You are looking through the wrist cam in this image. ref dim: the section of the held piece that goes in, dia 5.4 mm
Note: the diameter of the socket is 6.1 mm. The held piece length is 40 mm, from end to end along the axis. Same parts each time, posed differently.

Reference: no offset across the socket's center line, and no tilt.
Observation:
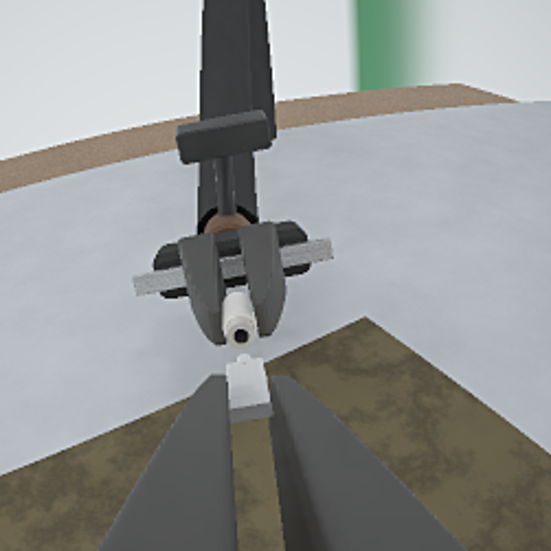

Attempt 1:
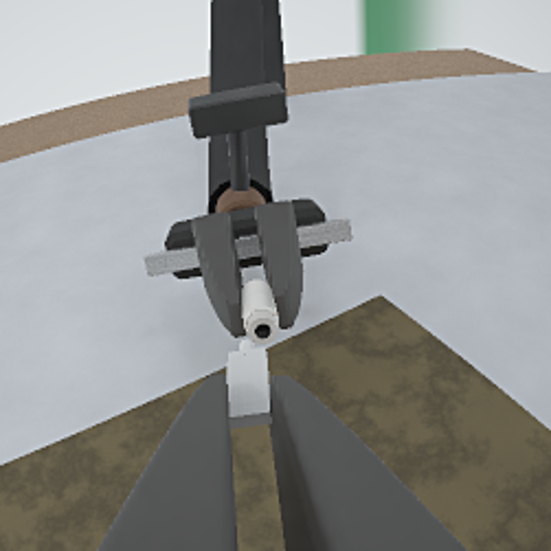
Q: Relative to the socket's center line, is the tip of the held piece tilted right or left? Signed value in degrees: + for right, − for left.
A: 2
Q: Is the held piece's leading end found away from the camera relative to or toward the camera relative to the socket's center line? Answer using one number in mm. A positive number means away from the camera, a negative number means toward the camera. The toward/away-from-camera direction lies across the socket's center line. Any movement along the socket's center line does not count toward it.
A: -3.0
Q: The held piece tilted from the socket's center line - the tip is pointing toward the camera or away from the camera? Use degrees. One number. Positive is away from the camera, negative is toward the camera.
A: -8
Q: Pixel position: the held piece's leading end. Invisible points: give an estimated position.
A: [247, 344]
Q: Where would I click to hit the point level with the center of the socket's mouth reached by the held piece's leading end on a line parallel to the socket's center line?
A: [245, 326]

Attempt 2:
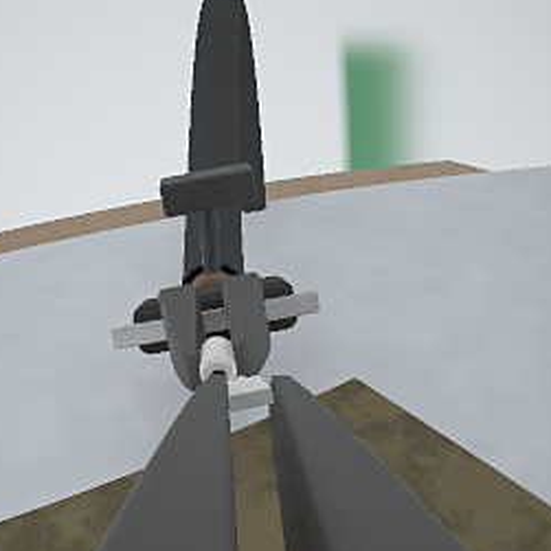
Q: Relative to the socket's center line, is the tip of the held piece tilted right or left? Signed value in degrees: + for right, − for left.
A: -2
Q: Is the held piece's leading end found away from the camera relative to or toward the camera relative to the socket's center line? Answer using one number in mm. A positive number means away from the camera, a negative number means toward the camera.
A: 2.0
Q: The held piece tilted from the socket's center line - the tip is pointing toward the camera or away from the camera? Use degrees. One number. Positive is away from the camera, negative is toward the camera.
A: 10
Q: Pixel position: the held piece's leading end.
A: [241, 383]
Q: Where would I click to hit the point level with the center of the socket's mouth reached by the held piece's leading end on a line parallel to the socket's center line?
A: [240, 380]

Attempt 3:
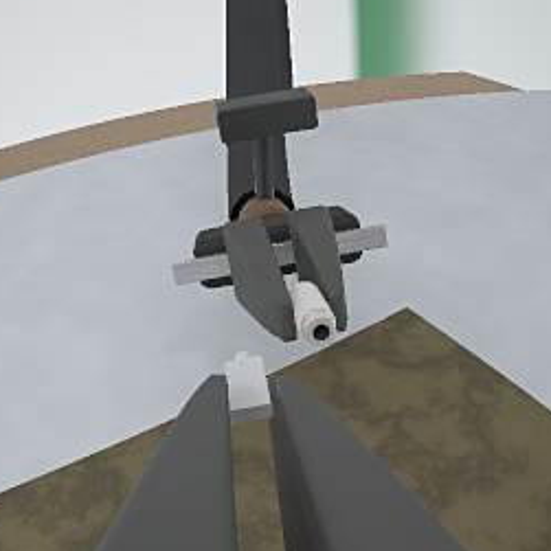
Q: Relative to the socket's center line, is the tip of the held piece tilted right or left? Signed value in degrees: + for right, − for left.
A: -1
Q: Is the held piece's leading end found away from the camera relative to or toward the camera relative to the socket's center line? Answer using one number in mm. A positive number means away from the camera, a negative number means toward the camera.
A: 0.4
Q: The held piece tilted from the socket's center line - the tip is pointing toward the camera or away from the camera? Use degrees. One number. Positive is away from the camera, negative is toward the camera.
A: -1
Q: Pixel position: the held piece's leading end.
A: [242, 356]
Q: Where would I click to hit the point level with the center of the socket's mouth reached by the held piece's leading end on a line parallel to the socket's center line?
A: [242, 356]

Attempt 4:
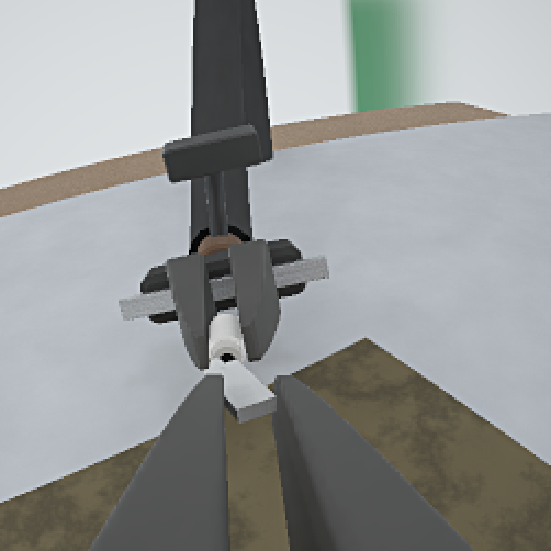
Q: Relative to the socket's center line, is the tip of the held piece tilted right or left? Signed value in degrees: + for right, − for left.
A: -19
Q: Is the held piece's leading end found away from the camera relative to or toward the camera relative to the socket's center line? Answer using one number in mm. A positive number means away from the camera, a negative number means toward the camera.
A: -1.1
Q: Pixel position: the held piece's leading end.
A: [215, 364]
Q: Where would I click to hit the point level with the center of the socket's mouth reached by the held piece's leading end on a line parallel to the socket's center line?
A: [215, 358]
